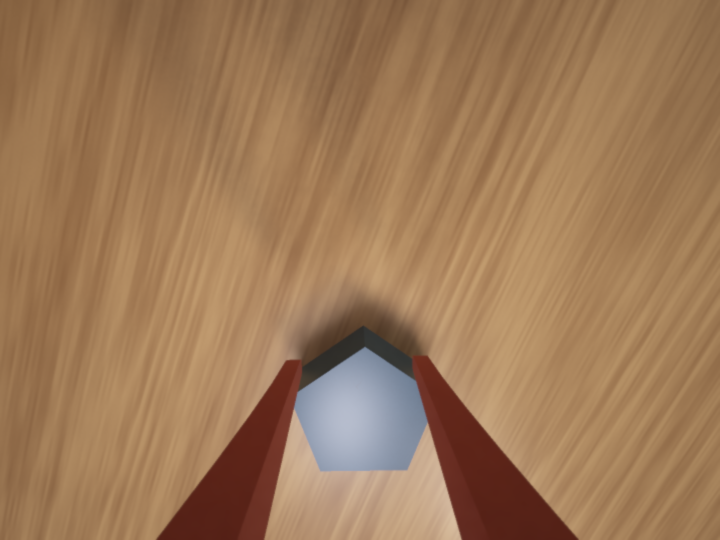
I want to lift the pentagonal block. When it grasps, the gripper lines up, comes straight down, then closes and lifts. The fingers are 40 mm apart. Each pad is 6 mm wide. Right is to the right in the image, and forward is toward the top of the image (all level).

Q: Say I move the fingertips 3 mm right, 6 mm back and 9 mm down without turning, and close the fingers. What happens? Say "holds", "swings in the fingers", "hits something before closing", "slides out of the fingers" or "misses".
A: misses
